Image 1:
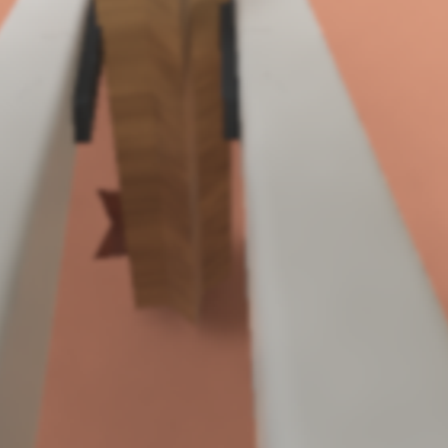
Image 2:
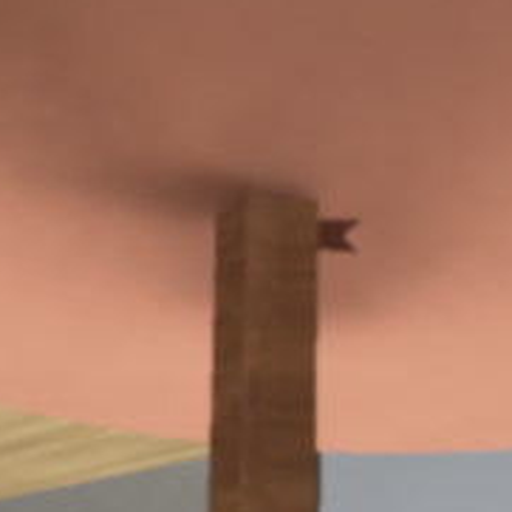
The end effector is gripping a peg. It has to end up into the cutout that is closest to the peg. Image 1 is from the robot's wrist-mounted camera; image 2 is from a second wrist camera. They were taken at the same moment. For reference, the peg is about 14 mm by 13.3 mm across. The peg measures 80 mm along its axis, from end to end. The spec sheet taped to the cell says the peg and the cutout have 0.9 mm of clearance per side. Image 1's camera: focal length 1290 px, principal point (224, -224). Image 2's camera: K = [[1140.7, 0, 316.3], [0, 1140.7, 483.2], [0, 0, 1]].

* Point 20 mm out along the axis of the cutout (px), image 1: (140, 152)
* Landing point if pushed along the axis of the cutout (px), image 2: (272, 204)
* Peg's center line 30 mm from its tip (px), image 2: (268, 433)
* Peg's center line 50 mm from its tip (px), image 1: (165, 81)

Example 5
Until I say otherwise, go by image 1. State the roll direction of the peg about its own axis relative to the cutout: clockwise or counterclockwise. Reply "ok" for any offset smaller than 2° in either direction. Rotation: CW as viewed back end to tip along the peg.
ok

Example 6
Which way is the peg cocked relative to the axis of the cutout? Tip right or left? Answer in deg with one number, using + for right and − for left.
1
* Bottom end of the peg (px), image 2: (271, 213)
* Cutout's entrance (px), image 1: (145, 223)
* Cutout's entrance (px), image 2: (307, 234)
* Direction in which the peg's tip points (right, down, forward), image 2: [0.00, -0.97, 0.23]
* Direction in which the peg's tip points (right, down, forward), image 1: [0.01, 0.71, 0.70]

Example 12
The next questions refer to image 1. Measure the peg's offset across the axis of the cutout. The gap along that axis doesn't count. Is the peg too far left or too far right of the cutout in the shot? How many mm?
Right, 4.2 mm
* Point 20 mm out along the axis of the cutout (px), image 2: (304, 370)
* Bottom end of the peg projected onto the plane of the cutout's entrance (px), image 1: (178, 281)
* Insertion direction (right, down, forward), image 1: [-0.01, 0.71, 0.70]
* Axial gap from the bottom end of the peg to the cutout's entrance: 1.4 mm
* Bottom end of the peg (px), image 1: (178, 277)

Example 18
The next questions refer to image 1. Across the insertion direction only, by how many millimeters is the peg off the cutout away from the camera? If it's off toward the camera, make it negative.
-9.0 mm

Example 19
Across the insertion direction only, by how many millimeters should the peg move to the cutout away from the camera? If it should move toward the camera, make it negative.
+9.0 mm

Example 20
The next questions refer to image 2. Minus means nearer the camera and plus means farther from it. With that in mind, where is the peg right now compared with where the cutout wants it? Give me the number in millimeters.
-8.6 mm

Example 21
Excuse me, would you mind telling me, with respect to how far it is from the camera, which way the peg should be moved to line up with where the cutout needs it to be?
Farther from the camera

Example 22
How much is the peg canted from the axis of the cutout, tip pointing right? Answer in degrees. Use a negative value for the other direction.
-1
